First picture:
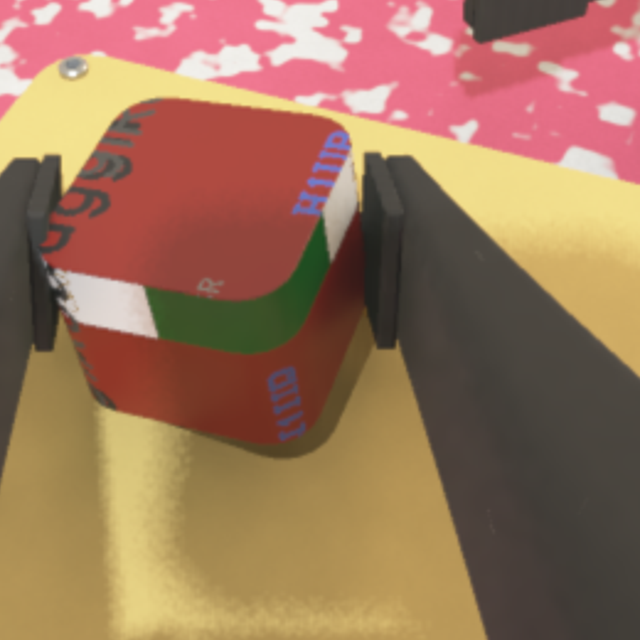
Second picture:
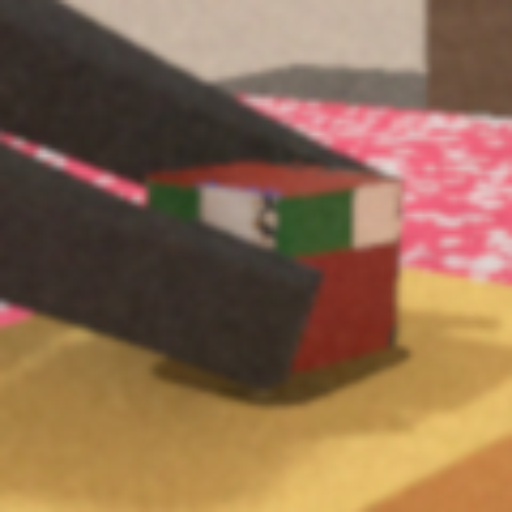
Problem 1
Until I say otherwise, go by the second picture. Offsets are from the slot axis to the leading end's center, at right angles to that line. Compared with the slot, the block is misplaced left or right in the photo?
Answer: Left

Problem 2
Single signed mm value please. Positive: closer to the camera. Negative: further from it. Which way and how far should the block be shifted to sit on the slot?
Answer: 2.0

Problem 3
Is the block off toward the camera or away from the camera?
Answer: away from the camera

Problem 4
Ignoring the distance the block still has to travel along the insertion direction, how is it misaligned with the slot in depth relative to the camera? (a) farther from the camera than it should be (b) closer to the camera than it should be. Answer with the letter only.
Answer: a

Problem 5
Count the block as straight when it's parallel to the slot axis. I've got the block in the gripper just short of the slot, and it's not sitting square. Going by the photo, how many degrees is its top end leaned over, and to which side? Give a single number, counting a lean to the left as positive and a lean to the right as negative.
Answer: -4°

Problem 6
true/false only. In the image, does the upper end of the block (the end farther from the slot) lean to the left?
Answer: false

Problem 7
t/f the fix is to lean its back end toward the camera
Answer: true

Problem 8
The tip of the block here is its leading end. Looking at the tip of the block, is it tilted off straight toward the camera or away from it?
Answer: Toward

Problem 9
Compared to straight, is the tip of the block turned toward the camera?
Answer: Yes
